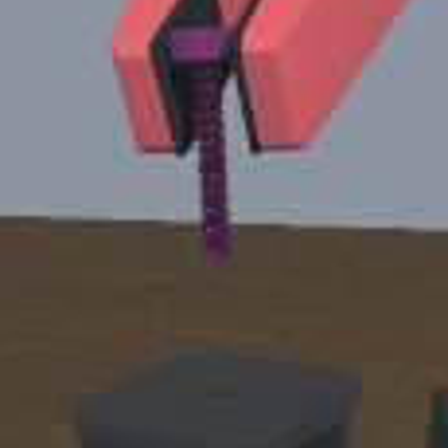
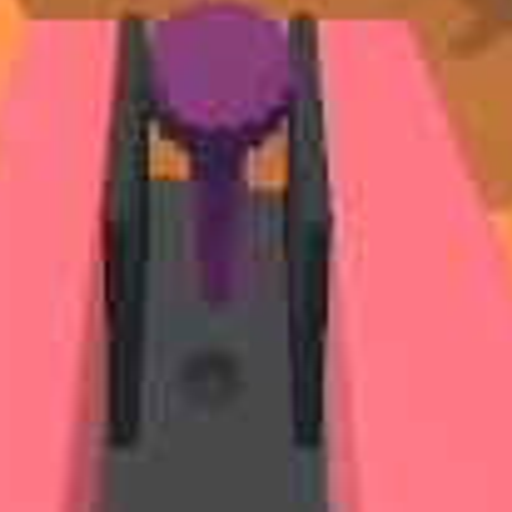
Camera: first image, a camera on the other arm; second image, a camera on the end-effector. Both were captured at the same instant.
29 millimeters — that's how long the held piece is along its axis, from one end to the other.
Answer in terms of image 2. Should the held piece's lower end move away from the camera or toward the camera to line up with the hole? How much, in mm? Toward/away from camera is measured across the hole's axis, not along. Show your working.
Image 2: tip at (216, 283), hole at (212, 381)
Image 1: tip at (217, 257), hole at (226, 390)
Let g be the gap along the axis, d the offset away from image 2's camera, and s the offset to the right in image 2
s ≈ 1.1 mm
In image 2 it looks 7.1 mm out along the axis: 0.4 g + 0.92 d - 0.01 s = 7.1
In image 1 it looks 17.6 mm out along the axis: 0.96 g - 0.28 d + 0.08 s = 17.6
Solving: g = 18.2 mm, d = -0.2 mm
Final answer: away, 0.2 mm
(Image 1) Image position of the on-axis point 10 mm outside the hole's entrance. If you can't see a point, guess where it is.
(225, 319)
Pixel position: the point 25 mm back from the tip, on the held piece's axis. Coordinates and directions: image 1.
(207, 63)
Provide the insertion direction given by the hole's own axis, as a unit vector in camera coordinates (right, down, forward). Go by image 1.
[0.04, 0.94, 0.33]
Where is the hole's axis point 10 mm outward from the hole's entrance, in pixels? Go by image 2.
(207, 330)
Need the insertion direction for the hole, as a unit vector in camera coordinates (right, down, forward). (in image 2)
[0.04, 0.53, 0.84]
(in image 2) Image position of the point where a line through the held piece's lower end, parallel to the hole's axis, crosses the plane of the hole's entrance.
(225, 381)
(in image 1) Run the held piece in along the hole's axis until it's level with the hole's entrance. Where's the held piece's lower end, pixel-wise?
(219, 389)
